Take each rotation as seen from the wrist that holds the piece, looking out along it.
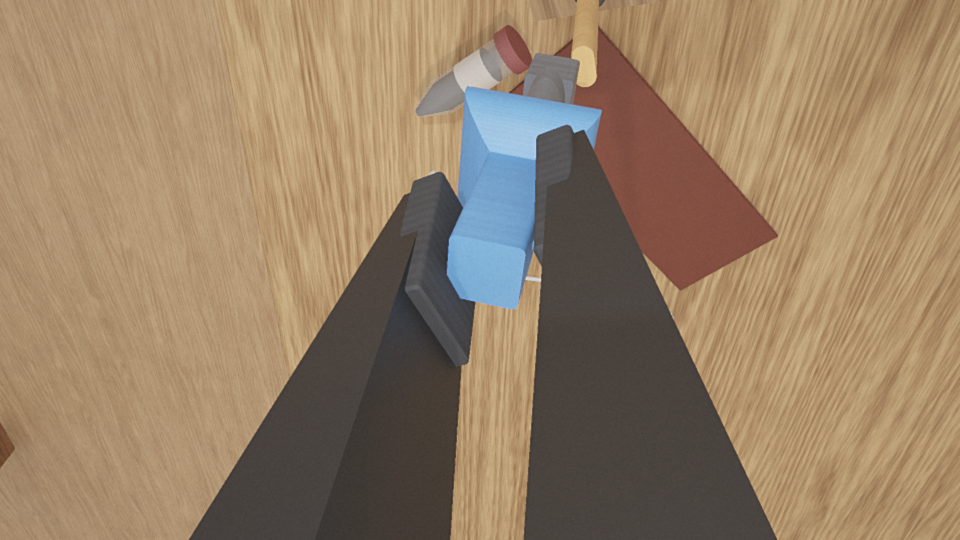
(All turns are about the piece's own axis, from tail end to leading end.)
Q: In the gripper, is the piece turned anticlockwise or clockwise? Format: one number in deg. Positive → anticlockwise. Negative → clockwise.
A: -30
